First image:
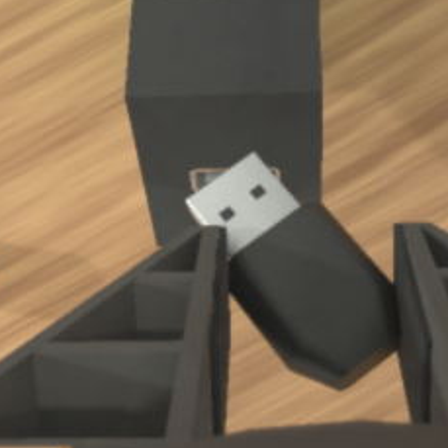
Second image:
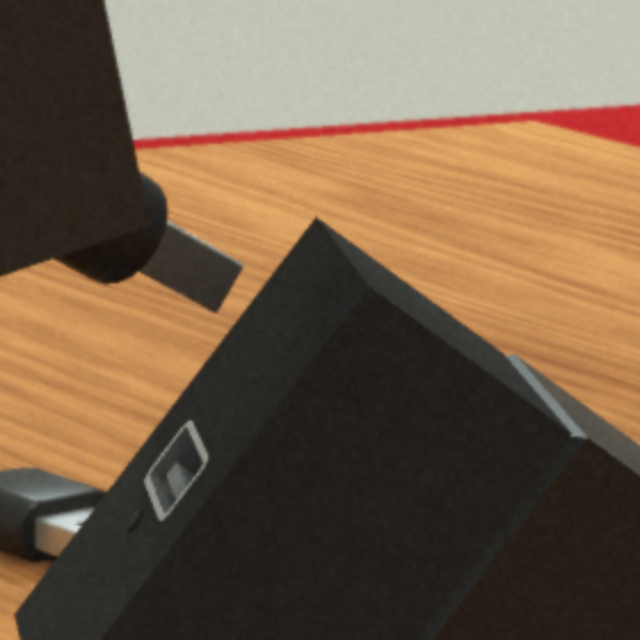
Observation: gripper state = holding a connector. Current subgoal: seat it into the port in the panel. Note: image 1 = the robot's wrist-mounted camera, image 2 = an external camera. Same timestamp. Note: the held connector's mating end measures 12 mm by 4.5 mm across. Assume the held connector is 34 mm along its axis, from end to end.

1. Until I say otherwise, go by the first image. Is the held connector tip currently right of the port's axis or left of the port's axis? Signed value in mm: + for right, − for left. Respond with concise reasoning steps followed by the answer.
Tip at (222, 182), port at (235, 179)
Gap along the axis ≈ 9.4 mm
Pushed straight in, it lands at (222, 128)
Its miss has a component of 12.9 px left
Scale that way ≈ 6.56 px/mm
Offset = 12.9 / 6.56 = 2.0 mm
=> -2.0

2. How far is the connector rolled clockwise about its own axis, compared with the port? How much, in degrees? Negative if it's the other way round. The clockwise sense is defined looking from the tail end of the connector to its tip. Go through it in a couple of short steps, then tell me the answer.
Across its tip, its midline runs from (187, 206) to (255, 158)
Matched to the port, that would run from (187, 203) to (256, 160)
So it's rolled about 8° counterclockwise
=> -8

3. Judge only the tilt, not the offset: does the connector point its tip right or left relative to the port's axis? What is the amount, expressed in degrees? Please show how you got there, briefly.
Tip at (222, 182)
30 mm back along its center line: (353, 341)
If it were straight, that would be at (219, 381)
The difference has a component of 134.6 px right
At about 7.83 px/mm, that's 134.6 / 7.83 = 17.2 mm
Its tail end leans asin(17.2 / 30) = 35° that way, so its tip points left
=> 35° left

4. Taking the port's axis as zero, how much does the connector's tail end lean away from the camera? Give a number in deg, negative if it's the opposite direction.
-1

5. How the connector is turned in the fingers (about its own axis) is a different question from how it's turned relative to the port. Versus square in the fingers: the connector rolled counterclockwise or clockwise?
counterclockwise

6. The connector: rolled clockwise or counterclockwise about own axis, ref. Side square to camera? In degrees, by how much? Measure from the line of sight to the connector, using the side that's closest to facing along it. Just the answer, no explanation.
9° clockwise

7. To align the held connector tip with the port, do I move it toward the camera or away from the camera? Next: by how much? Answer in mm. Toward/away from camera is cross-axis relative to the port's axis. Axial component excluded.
13.9 mm away
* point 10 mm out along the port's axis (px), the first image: (235, 235)
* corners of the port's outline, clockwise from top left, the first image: (193, 171), (275, 169), (276, 187), (196, 189)
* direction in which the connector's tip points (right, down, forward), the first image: [-0.56, -0.65, 0.51]
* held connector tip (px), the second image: (184, 262)
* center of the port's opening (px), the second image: (176, 469)
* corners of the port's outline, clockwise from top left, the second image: (186, 425), (204, 464), (165, 516), (149, 474)
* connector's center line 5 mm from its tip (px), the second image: (145, 240)
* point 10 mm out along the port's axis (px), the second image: (74, 400)
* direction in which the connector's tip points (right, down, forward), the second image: [0.47, 0.29, 0.84]
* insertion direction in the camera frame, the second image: [0.75, 0.55, 0.37]
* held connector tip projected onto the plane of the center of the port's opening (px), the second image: (278, 329)

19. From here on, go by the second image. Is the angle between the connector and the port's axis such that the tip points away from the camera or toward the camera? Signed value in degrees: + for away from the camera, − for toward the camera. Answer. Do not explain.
35

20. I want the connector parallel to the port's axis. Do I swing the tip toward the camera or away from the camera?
toward

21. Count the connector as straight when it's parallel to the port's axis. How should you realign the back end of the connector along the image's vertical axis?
Tilt it up

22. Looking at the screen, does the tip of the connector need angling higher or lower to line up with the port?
Lower
